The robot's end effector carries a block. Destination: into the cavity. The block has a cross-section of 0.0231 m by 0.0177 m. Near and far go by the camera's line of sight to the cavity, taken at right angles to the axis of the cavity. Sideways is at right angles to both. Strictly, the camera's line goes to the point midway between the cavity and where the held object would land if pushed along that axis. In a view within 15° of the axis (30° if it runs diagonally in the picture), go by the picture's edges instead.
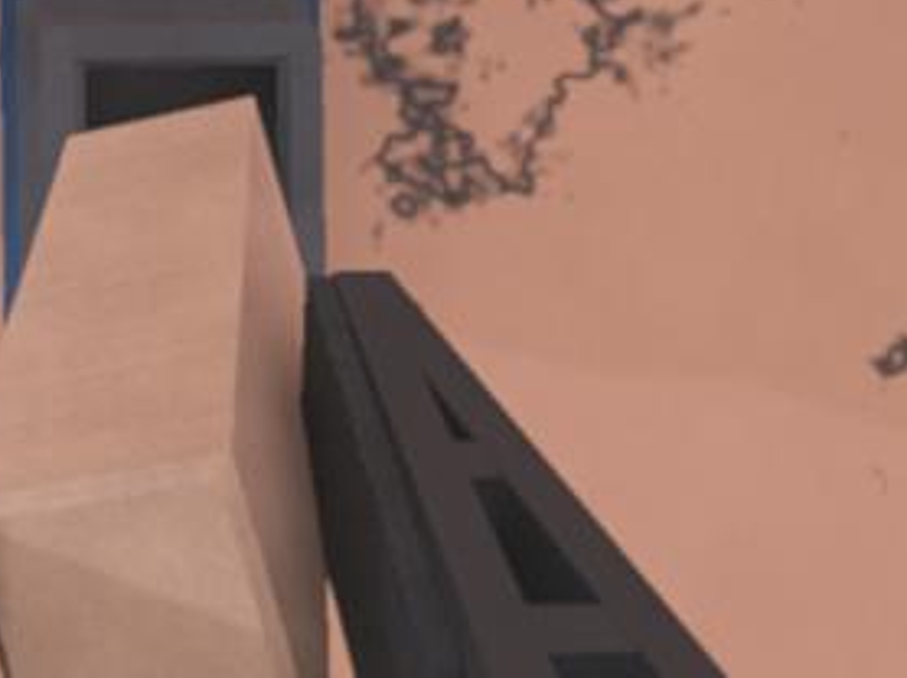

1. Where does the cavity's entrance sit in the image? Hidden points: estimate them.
(183, 193)
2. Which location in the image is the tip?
(194, 227)
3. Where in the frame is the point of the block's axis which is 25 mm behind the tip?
(176, 363)
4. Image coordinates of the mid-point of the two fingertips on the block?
(144, 371)
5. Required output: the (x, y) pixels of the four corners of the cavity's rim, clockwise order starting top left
(85, 69), (278, 66), (282, 316), (88, 319)
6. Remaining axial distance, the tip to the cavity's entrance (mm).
5 mm
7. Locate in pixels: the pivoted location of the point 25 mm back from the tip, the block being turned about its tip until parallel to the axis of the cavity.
(231, 319)
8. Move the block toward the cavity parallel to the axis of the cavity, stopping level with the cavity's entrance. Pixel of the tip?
(188, 213)
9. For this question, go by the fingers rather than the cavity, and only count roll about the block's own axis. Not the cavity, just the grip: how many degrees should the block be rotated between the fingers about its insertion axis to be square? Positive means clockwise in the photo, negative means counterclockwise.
16°
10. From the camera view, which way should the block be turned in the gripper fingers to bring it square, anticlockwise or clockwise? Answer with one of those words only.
clockwise
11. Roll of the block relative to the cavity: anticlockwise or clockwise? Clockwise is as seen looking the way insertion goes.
Anticlockwise
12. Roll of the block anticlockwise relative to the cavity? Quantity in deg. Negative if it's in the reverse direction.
+15
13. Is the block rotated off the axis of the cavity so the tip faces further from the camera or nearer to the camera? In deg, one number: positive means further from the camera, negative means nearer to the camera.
-4
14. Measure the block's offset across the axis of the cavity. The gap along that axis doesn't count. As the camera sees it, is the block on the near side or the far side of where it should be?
the far side
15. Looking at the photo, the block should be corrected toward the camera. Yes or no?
Yes
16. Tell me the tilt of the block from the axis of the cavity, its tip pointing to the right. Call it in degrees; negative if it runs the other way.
+12
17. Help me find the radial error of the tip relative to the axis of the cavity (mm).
2
